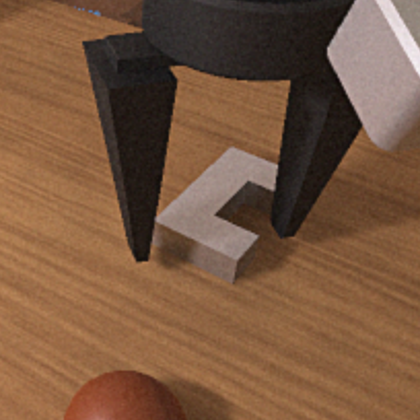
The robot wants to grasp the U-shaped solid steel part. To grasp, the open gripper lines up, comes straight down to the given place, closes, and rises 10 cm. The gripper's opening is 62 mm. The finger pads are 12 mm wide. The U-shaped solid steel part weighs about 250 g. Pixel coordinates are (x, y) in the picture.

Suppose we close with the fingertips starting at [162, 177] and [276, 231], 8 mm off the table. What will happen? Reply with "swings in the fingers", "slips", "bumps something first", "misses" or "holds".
holds
